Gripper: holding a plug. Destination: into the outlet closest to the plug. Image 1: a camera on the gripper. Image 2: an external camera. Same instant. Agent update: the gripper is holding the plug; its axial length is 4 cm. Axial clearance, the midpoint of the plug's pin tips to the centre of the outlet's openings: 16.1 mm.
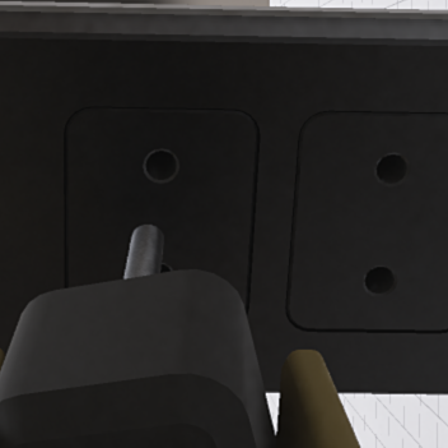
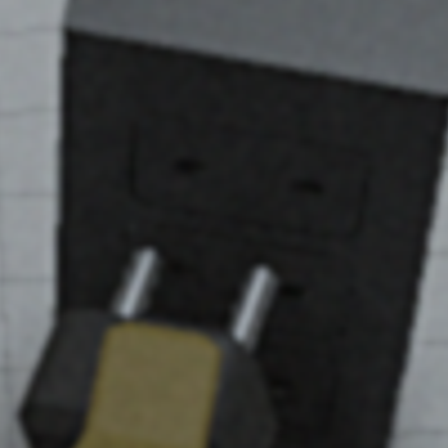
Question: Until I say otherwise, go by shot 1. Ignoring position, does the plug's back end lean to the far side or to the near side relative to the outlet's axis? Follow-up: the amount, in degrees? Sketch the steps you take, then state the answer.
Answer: If it were straight, the plug would be seen about 27° from end-on
It's seen about 36° from end-on
Its back end leans 36 - 27 = 9° to the far side, so its tip points to the near side
So: 9° to the far side

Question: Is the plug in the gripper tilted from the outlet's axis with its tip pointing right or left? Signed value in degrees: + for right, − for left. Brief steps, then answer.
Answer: Tip at (165,293)
20 mm back along its center line: (153,394)
If it were straight, that would be at (172,374)
The difference has a component of 20.8 px left
At about 8.53 px/mm, that's 20.8 / 8.53 = 2.4 mm
Its back end leans asin(2.4 / 20) = 7° that way, so its tip points right
So: +7

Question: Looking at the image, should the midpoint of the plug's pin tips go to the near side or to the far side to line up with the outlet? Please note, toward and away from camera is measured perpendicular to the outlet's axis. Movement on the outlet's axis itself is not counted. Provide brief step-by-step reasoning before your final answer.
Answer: Shot 1: tip at (165,293), outlet at (159,223)
Shot 2: tip at (205,265), outlet at (247,177)
Let g be the gap along the axis, d the offset away from shot 1's camera, and s the offset to the right in shot 1
s ≈ -0.2 mm
In shot 1 it looks 9.8 mm out along the axis: 0.38 g + 0.92 d = 9.8
In shot 2 it looks 14.4 mm out along the axis: 0.89 g + 0.07 d + 0.46 s = 14.4
Solving: g = 16.0 mm, d = 4.1 mm
So: Near side

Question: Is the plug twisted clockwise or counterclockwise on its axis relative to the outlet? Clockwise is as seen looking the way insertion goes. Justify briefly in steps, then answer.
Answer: Across its tip, its midline runs from (150,296) to (179,291)
Matched to the outlet, that would run from (150,292) to (179,294)
So it's rolled about 15° counterclockwise
So: Counterclockwise

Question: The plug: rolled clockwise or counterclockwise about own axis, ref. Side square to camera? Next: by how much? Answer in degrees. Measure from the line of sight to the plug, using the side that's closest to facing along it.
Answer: 19° counterclockwise

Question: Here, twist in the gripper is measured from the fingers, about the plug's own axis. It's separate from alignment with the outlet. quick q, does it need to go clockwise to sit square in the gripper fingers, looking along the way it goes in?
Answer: yes

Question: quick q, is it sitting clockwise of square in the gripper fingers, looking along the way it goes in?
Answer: no
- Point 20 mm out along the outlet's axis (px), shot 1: (165,280)
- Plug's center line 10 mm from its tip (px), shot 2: (185,318)
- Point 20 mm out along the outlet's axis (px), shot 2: (226,292)
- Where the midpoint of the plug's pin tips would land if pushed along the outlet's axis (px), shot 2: (222,173)
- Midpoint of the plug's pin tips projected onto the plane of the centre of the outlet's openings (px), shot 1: (160,246)
